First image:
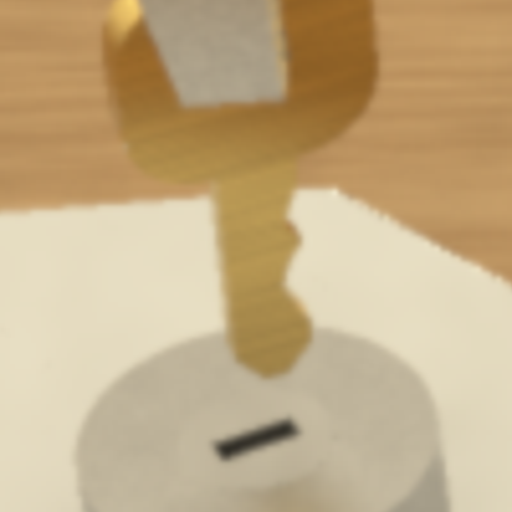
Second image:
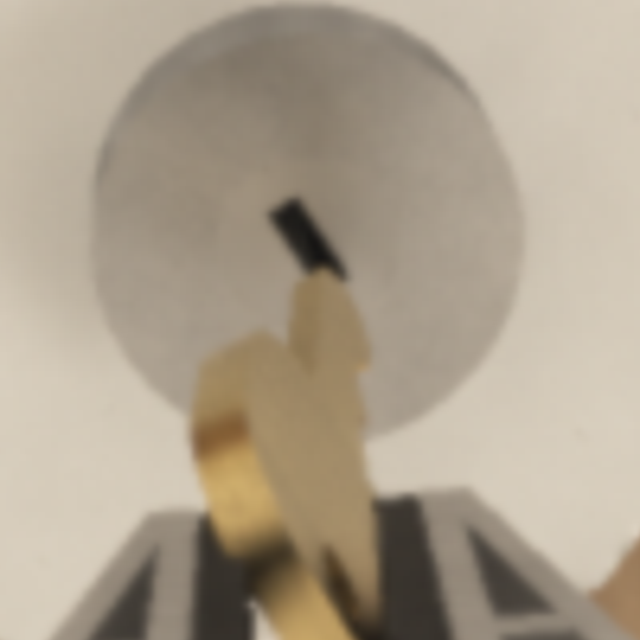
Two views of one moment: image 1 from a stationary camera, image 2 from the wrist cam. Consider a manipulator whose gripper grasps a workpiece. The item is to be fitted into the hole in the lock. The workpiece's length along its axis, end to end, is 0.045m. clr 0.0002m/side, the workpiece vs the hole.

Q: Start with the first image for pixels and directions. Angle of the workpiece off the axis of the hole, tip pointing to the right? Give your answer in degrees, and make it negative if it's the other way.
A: -2
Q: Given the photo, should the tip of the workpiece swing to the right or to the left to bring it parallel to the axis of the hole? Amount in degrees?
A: right, 2 deg
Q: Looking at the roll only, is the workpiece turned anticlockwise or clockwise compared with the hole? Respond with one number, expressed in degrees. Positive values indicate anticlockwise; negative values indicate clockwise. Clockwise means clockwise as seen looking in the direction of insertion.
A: -3
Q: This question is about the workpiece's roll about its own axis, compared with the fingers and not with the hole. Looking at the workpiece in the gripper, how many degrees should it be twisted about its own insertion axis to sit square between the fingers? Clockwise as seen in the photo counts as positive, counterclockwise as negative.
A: 25°
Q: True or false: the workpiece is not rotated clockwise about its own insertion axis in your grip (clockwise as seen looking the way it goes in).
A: True
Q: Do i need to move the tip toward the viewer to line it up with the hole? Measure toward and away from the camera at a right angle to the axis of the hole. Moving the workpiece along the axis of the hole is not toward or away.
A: yes
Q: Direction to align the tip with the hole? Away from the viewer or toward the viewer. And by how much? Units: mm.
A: toward, 0.8 mm
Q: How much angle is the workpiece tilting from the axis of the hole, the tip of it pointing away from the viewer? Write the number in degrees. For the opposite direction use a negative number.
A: 7
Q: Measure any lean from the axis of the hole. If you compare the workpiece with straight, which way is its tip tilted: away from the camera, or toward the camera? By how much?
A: Away from the camera, 7 degrees
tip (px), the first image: (273,367)
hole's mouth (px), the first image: (256,439)
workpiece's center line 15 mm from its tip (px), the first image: (259,236)
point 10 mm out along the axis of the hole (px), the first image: (242,345)
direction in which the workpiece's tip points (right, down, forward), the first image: [0.00, 0.67, 0.74]
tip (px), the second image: (335,302)
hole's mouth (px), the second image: (308,245)
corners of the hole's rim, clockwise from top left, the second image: (265,213), (297,194), (351,277), (319,296)
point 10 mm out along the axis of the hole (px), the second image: (318,290)
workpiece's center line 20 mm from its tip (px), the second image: (325,426)
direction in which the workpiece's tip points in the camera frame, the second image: [0.06, -0.29, 0.96]
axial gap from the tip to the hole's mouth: 6.7 mm
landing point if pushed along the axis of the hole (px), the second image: (328,272)
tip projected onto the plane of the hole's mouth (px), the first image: (282,429)
